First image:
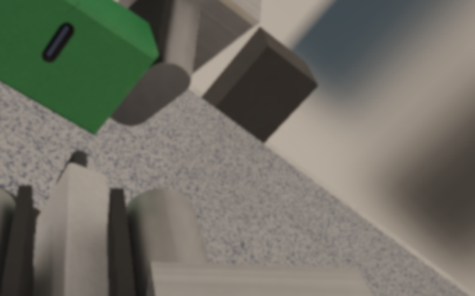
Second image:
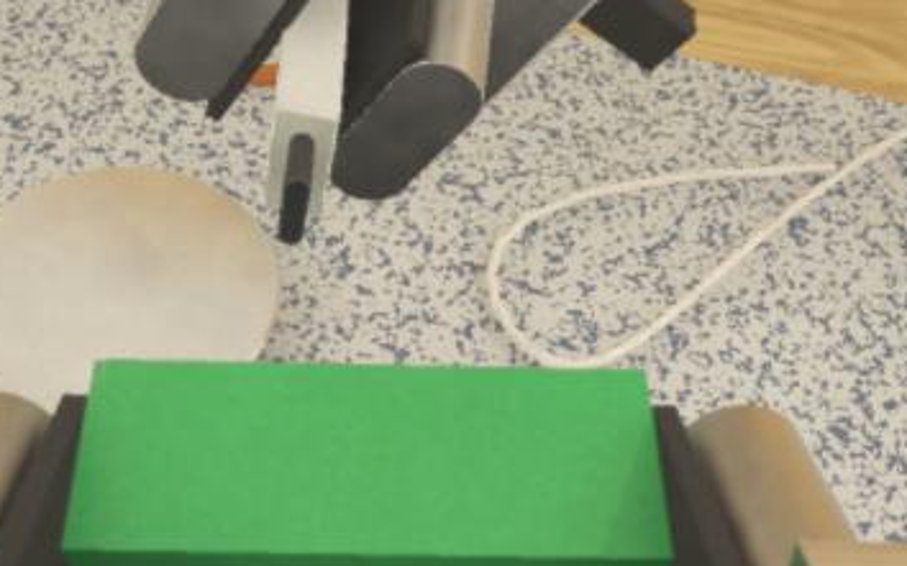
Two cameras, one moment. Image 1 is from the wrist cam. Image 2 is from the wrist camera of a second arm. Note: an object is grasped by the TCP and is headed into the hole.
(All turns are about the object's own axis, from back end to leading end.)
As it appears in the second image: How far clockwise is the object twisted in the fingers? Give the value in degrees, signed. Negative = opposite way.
-23
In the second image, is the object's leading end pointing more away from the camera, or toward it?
toward
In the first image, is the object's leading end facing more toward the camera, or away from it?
away
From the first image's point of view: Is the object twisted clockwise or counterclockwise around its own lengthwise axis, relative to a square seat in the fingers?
clockwise
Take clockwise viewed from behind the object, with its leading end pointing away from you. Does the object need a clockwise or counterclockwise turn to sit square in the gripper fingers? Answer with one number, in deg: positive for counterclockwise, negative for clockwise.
+23
